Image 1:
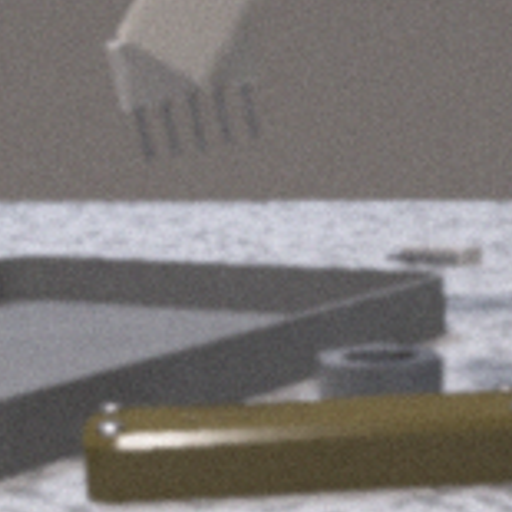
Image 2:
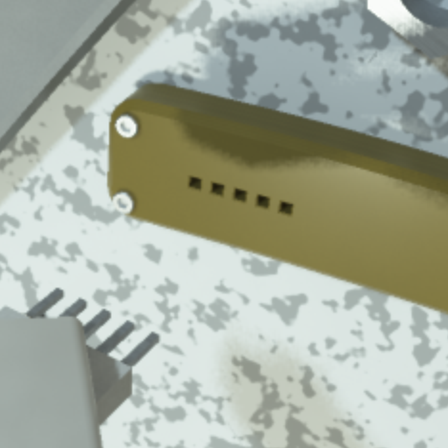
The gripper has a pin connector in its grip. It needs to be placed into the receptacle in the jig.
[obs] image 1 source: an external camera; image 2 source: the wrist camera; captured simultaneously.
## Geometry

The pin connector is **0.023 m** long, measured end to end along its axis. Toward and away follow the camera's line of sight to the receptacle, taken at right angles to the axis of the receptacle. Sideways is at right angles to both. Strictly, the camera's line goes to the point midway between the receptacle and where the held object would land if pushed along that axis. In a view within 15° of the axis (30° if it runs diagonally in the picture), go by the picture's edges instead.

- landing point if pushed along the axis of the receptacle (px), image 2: (213, 189)
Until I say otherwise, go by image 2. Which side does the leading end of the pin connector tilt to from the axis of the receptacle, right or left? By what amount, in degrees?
right, 7°
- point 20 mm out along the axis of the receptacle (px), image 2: (205, 238)
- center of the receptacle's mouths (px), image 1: (246, 416)
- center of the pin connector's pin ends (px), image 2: (107, 313)
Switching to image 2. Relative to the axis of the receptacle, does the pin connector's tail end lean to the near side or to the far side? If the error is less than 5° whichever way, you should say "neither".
far side
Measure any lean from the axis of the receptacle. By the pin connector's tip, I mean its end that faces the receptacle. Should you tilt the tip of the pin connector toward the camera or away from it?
away
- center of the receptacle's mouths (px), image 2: (239, 195)
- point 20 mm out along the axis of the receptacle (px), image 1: (241, 313)
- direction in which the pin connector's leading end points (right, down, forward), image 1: [0.22, 0.94, 0.25]
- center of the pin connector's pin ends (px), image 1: (203, 149)
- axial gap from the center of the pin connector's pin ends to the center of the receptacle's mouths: 52 mm
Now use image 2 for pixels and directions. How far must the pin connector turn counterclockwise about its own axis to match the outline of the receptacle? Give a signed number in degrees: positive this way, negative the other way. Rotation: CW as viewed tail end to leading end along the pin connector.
0
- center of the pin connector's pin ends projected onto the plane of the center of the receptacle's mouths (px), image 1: (215, 418)
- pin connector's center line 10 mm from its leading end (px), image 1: (191, 98)
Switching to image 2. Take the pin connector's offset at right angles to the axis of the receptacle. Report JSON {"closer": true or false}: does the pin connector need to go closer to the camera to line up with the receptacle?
{"closer": true}
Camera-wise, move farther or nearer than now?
Nearer
